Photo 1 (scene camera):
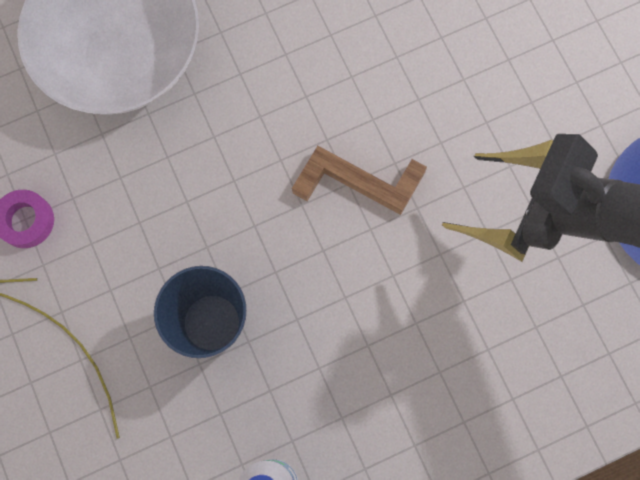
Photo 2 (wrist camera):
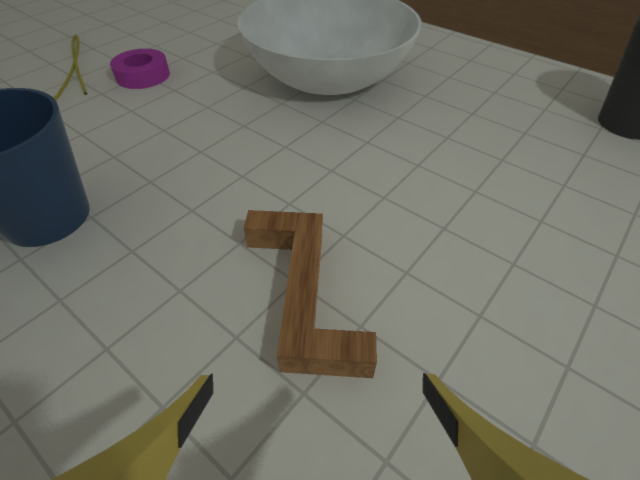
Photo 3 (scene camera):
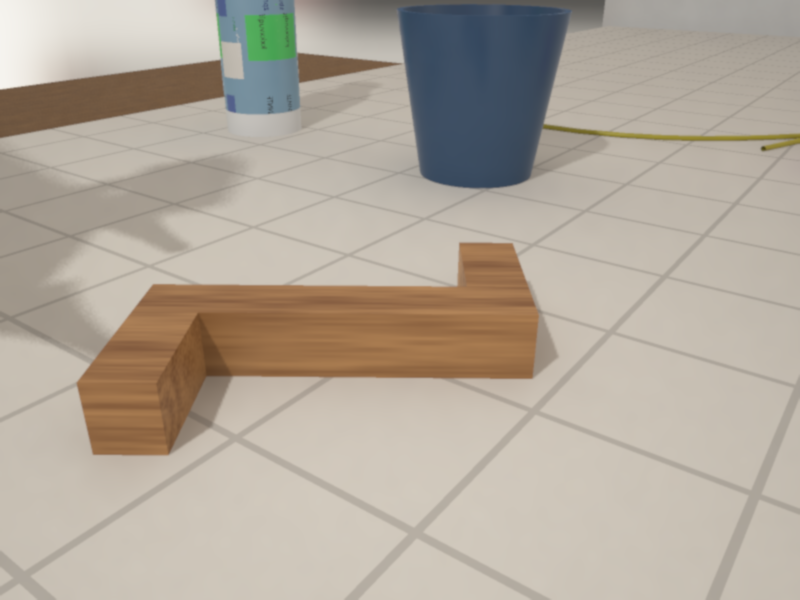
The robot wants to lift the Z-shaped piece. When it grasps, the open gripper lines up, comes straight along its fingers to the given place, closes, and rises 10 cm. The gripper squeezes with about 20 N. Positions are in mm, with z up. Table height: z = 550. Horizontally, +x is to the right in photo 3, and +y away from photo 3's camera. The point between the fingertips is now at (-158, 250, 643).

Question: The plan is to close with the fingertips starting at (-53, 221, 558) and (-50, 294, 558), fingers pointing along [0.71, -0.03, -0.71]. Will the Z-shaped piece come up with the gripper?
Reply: Yes.
